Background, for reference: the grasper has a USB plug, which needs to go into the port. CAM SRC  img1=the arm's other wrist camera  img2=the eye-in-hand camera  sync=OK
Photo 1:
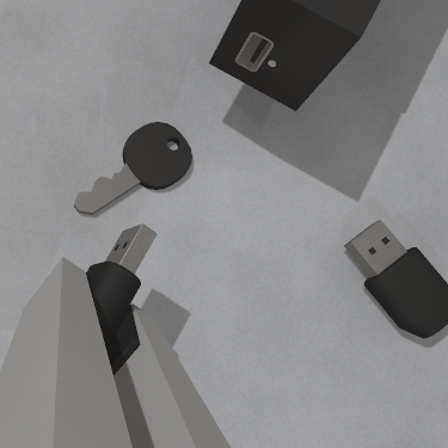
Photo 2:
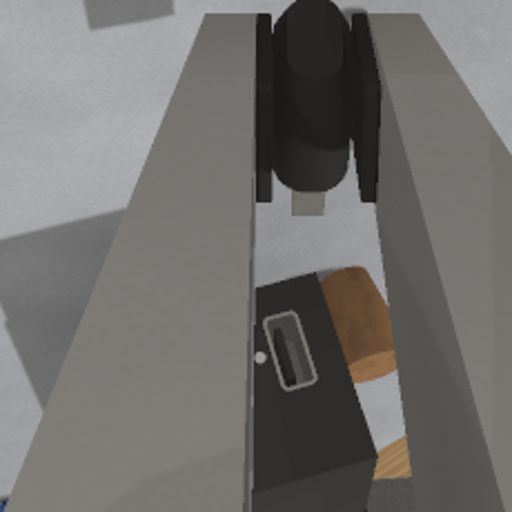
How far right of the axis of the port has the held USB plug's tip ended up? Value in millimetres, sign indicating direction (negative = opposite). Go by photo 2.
1.4

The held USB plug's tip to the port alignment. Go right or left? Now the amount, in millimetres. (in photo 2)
Left, 1.4 mm

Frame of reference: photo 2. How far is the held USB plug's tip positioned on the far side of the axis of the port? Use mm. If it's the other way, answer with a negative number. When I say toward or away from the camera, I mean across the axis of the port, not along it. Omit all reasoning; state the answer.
2.9

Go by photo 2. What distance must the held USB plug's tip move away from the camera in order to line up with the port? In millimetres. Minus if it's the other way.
-2.9

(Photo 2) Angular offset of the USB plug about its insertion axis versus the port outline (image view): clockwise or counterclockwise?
clockwise

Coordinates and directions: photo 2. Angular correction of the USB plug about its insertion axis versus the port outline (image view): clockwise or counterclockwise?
counterclockwise
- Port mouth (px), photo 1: x=253, y=52
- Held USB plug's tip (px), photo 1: x=139, y=231
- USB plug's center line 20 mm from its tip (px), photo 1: x=99, y=302
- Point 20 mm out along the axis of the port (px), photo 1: x=218, y=114
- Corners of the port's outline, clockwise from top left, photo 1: x=253, y=33, x=272, y=43, x=254, y=70, x=236, y=61
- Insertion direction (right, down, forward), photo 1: [0.50, -0.84, 0.21]
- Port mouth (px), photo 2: x=289, y=350
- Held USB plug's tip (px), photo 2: x=306, y=178
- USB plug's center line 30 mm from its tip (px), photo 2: x=313, y=55
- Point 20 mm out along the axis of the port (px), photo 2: x=291, y=303
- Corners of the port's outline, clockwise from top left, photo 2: x=265, y=321, x=293, y=313, x=314, y=380, x=285, y=388
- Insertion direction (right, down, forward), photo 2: [0.00, 0.61, 0.79]
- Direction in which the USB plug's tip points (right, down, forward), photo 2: [0.00, 0.61, 0.79]
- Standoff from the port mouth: 56.1 mm
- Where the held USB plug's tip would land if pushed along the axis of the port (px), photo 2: x=298, y=334
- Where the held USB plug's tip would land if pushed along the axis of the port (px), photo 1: x=242, y=53
